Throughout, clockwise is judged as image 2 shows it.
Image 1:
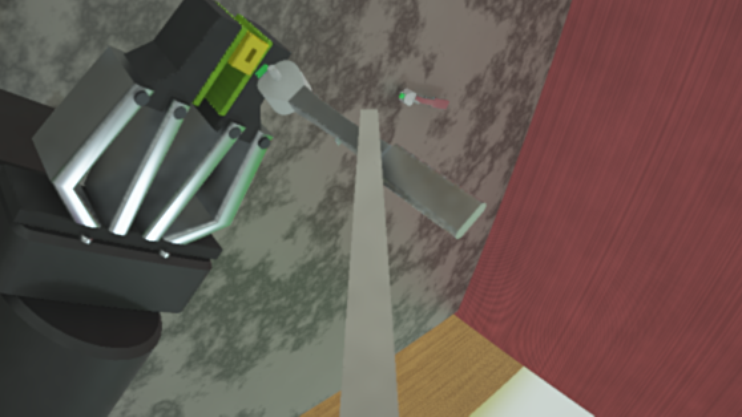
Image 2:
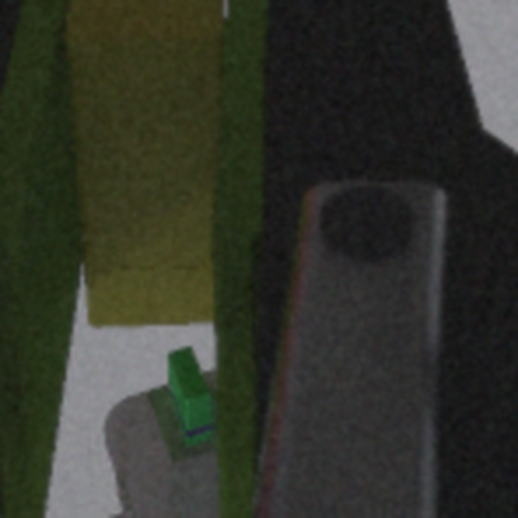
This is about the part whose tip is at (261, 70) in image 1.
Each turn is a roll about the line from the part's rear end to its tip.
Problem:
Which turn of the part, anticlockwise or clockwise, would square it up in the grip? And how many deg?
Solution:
25.1° anticlockwise
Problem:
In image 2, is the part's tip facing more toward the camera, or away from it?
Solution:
Toward
